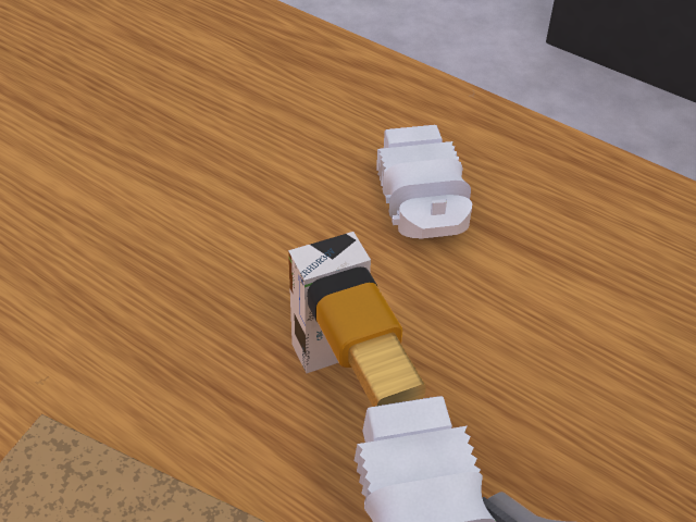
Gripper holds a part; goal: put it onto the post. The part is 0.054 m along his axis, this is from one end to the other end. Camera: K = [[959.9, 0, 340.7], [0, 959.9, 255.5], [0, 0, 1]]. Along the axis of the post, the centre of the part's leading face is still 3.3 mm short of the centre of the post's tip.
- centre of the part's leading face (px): (402, 413)
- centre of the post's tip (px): (401, 400)
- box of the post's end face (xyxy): [377, 384, 425, 415]
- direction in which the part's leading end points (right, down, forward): [-0.20, -0.81, 0.56]
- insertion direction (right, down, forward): [-0.39, -0.67, 0.63]
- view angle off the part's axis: 66 degrees
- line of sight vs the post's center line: 60 degrees
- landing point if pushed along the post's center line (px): (397, 404)
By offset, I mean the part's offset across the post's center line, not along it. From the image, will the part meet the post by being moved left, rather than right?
No
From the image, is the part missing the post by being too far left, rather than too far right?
Yes
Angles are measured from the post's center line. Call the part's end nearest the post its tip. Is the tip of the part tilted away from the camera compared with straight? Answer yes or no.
no
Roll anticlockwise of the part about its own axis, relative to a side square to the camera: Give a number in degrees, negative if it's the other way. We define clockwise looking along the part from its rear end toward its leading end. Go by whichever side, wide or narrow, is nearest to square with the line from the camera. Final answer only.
-13
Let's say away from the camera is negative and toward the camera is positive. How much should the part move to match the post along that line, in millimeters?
+1 mm
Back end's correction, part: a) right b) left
a
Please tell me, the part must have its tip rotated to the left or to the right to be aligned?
To the left.
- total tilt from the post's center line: 14 degrees
